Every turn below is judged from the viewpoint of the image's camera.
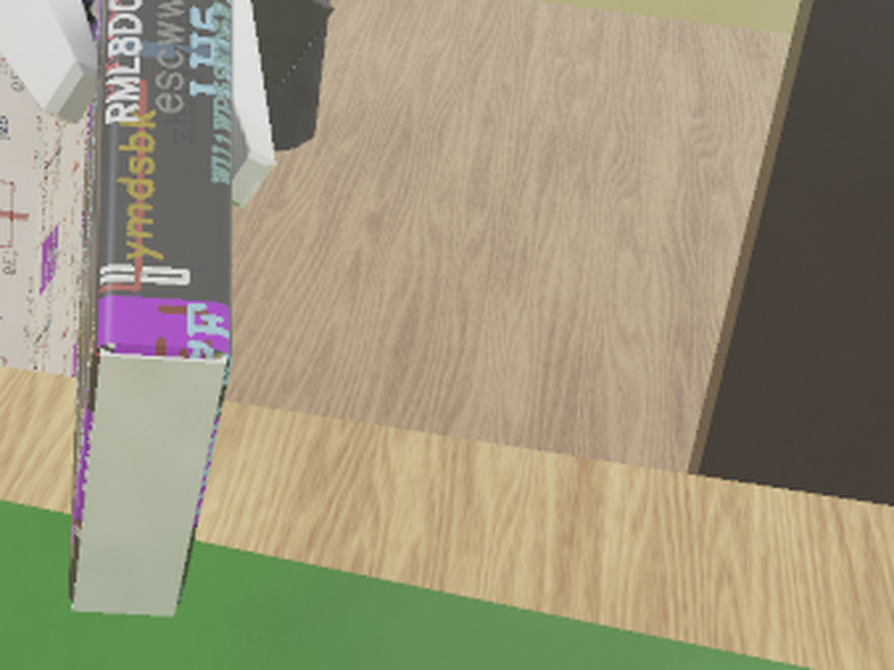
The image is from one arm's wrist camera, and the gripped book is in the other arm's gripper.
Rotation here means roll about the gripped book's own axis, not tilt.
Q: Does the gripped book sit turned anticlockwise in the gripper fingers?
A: Yes
